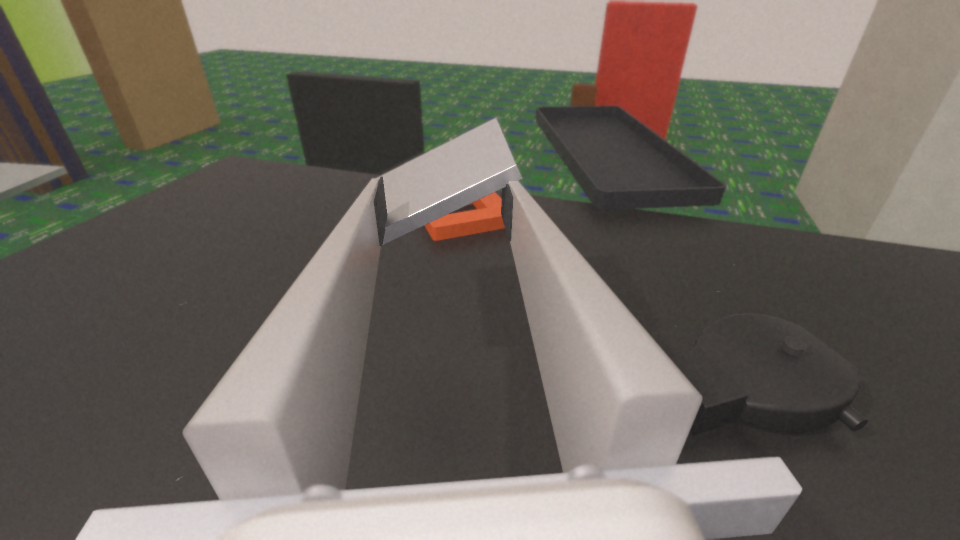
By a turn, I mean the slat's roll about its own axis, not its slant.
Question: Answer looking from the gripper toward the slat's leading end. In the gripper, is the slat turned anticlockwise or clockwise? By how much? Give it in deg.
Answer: 25.7° anticlockwise

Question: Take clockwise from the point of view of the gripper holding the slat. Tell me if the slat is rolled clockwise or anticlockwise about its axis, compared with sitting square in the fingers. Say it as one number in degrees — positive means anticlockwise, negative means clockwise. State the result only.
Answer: 25.7

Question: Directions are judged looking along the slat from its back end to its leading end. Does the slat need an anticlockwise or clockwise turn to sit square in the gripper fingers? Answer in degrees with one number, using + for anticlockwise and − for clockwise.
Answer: -25.7

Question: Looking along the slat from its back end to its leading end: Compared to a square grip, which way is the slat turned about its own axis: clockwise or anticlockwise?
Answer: Anticlockwise
